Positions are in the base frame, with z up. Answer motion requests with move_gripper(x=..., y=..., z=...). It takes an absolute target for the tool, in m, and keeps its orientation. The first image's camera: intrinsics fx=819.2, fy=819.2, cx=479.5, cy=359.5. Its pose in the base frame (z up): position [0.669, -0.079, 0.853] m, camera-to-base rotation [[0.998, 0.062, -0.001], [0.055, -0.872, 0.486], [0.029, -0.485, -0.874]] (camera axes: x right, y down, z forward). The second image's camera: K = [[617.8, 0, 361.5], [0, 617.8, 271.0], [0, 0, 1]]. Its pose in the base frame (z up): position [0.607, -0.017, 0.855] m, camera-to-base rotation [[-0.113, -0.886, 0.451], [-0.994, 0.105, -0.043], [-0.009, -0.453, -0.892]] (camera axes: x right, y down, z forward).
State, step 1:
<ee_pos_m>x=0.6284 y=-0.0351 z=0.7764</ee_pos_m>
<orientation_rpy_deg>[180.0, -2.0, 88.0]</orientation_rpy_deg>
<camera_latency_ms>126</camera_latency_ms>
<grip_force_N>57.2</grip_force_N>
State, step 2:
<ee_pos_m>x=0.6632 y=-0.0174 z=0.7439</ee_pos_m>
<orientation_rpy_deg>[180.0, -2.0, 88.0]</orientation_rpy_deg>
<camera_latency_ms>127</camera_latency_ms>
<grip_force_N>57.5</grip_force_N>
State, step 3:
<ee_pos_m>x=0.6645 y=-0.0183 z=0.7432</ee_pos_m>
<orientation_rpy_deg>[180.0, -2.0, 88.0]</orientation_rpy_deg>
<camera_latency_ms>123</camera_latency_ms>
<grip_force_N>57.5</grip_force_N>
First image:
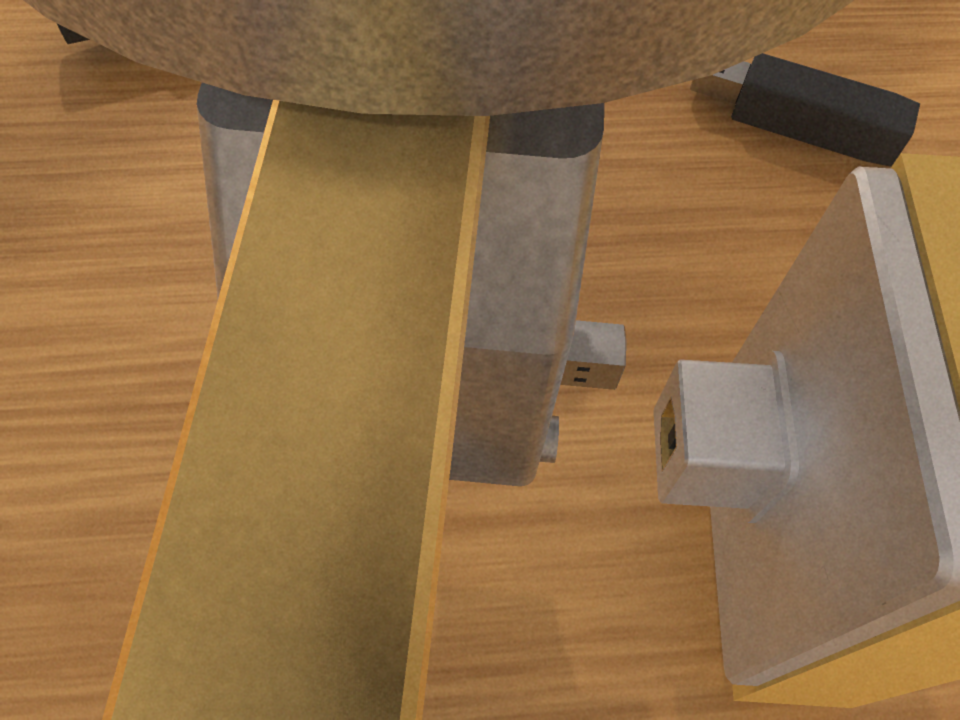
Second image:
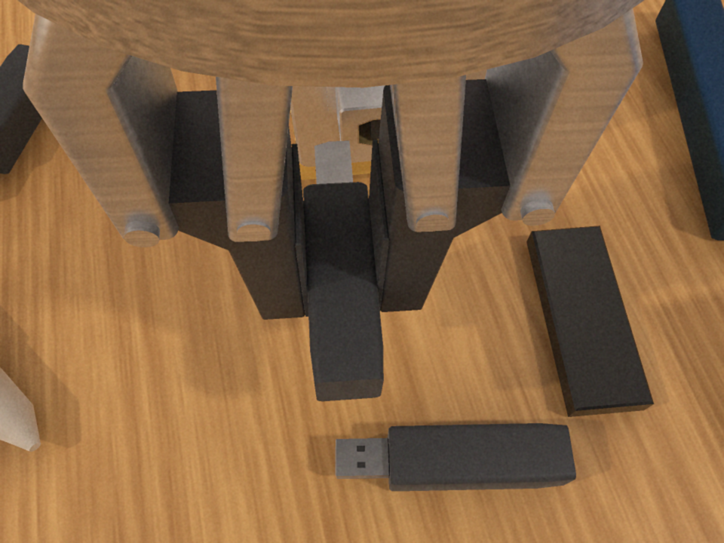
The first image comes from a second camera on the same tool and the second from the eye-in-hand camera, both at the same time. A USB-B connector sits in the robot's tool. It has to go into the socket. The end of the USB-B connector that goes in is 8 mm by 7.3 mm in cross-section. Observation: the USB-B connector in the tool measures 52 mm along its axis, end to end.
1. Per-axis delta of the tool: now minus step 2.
x=0.0013 y=-0.0009 z=-0.0007
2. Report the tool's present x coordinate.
0.6645
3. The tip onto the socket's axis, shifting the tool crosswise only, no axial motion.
move_gripper(x=0.6645, y=-0.0287, z=0.7400)
